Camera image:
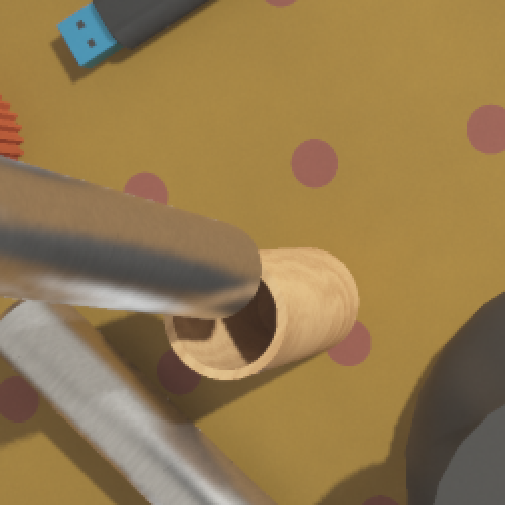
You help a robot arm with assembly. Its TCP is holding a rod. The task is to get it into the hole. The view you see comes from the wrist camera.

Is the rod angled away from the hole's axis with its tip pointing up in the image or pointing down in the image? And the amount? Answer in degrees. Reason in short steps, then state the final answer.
Tip at (220, 271)
50 mm back along its center line: (61, 239)
If it were straight, that would be at (71, 285)
The difference has a component of 46.8 px up in the image
At about 6.31 px/mm, that's 46.8 / 6.31 = 7.4 mm
Its back end leans asin(7.4 / 50) = 9° that way, so its tip points down in the image
Final answer: 9° down
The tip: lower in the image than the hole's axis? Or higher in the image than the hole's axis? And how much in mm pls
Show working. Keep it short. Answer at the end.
Tip at (220, 271), hole at (224, 316)
Gap along the axis ≈ 1.4 mm
Pushed straight in, it lands at (223, 271)
Its miss has a component of 44.7 px up in the image
Scale that way ≈ 4.79 px/mm
Offset = 44.7 / 4.79 = 9.3 mm
Final answer: 9.3 mm higher
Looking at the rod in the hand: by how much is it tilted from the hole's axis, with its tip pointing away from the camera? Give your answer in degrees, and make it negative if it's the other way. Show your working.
If it were straight, the rod would be seen about 27° from end-on
It's seen about 29° from end-on
Its back end leans 29 - 27 = 2° away from the camera, so its tip points towards the camera
Final answer: -2
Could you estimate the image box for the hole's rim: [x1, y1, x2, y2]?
[173, 261, 276, 370]
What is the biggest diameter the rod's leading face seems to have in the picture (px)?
78
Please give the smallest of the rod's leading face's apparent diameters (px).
71
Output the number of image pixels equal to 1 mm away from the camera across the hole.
4.5
